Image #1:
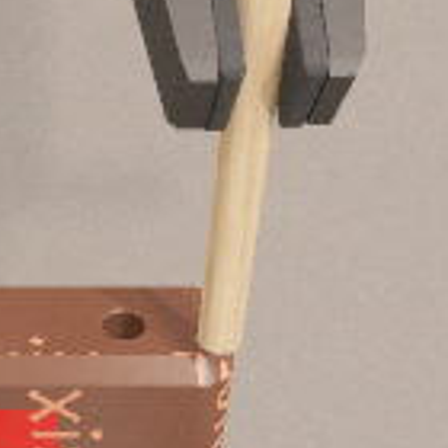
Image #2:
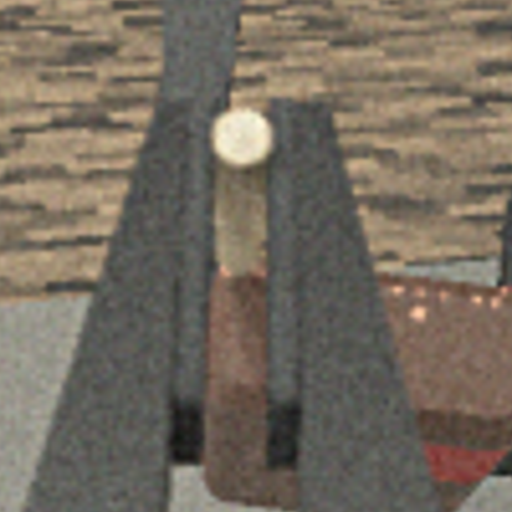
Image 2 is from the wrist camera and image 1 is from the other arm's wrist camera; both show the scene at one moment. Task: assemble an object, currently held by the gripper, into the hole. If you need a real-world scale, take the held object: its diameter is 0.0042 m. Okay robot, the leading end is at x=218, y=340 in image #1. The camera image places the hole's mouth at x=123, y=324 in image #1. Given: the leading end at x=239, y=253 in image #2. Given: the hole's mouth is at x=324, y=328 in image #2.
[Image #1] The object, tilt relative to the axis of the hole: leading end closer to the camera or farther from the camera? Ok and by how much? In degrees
4.0° closer
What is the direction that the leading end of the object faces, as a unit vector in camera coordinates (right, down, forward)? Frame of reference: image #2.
[0.00, 0.31, 0.95]
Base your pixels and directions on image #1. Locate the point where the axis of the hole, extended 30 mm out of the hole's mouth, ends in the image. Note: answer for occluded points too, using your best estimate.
x=137, y=22
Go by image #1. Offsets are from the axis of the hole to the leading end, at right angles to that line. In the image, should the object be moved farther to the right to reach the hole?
No
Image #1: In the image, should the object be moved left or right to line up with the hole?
Left
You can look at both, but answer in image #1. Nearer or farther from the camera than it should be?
nearer
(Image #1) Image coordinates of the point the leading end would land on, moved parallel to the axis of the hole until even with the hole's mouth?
x=216, y=359
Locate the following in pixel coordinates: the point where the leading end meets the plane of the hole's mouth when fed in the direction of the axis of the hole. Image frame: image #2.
x=238, y=261
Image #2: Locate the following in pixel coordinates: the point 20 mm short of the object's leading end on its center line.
x=240, y=192
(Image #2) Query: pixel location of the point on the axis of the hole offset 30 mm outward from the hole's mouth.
x=351, y=221
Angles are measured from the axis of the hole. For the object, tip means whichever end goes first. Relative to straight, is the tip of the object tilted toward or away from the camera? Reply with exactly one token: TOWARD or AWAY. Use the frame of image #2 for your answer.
AWAY
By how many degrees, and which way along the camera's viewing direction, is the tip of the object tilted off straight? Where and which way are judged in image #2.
4.0° away from the camera
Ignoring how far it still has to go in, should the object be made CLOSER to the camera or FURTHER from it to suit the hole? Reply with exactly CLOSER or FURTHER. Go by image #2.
CLOSER
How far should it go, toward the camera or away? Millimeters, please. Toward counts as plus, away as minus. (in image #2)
+5.3 mm
